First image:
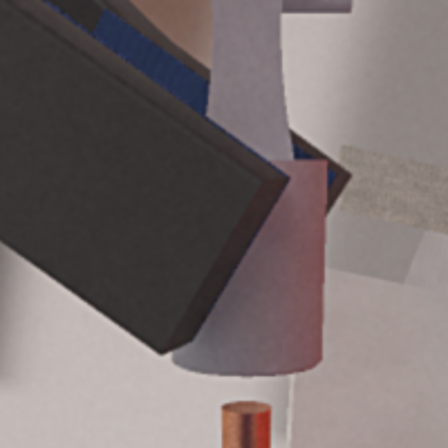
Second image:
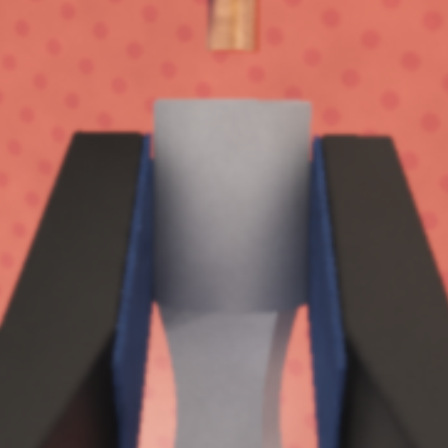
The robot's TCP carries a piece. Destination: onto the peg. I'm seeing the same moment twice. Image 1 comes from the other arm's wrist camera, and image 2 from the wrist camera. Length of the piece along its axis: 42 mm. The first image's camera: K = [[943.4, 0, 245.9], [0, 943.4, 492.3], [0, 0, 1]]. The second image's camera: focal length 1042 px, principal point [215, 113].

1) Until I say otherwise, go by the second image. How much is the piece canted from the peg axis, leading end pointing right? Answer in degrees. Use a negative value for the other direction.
0

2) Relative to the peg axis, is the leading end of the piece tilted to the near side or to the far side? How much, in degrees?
0 degrees
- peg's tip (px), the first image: [246, 407]
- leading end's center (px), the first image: [246, 361]
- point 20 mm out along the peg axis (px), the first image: [246, 208]
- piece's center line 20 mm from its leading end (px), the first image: [246, 156]
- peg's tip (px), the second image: [232, 51]
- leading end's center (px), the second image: [232, 100]
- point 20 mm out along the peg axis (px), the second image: [230, 253]
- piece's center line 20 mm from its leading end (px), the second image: [230, 302]
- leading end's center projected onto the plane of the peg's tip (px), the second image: [233, 51]
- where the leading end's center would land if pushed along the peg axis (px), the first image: [246, 406]
